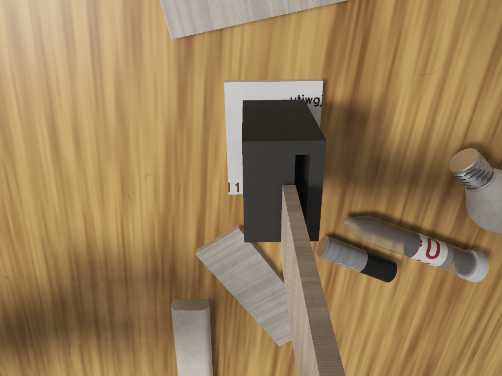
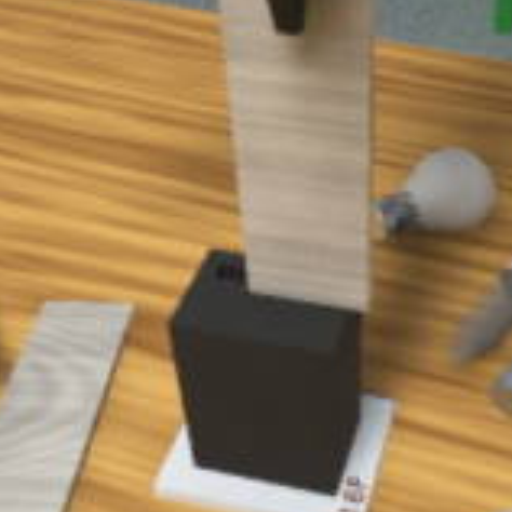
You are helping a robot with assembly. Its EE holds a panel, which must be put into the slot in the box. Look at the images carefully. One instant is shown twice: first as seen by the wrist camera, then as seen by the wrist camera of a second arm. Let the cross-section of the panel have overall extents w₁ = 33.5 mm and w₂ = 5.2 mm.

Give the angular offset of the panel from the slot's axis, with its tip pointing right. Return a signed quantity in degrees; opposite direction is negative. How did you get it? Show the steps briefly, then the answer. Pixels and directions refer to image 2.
Tip at (310, 295)
50 mm back along its center line: (303, 143)
If it were straight, that would be at (303, 143)
The difference has a component of 0.0 px right
At about 4.18 px/mm, that's 0.0 / 4.18 = 0.0 mm
Its rear end leans asin(0.0 / 50) = 0° that way
Final answer: 0
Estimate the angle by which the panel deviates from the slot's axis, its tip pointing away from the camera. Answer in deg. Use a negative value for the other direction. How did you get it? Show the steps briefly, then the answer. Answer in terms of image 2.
If it were straight, the panel would be seen about 47° from end-on
It's seen about 47° from end-on
Its rear end leans 47 - 47 = 0°
Final answer: 0
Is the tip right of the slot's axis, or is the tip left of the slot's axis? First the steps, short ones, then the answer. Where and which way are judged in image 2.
Tip at (310, 295), slot at (274, 280)
Gap along the axis ≈ 1.5 mm
Pushed straight in, it lands at (310, 299)
Its miss has a component of 34.3 px right
Scale that way ≈ 3.61 px/mm
Offset = 34.3 / 3.61 = 9.5 mm
Final answer: Right
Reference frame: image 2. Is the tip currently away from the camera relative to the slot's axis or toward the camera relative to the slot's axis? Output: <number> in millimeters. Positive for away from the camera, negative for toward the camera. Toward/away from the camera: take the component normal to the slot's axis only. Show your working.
Image 2: tip at (310, 295), slot at (274, 280)
Image 1: tip at (287, 221), slot at (300, 193)
Let g be the gap along the axis, d the offset away from image 2's camera, and s the offset to the right in image 2
s ≈ 9.5 mm
In image 2 it looks -5.0 mm out along the axis: 0.74 g + 0.67 d - 0.02 s = -5.0
In image 1 it looks -8.2 mm across the axis (right is positive): 1.0 d + 0.06 s = -8.2
Solving: g = 1.4 mm, d = -8.8 mm
Final answer: -8.8
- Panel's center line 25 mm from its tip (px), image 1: (294, 257)
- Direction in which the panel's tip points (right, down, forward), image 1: [-0.01, -0.45, 0.89]
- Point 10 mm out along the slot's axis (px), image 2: (272, 253)
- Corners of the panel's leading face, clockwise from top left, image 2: (255, 279), (371, 299), (367, 312), (249, 291)
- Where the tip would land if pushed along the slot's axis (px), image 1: (287, 219)
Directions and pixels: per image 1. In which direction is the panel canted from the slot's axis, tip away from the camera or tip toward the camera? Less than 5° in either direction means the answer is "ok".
ok
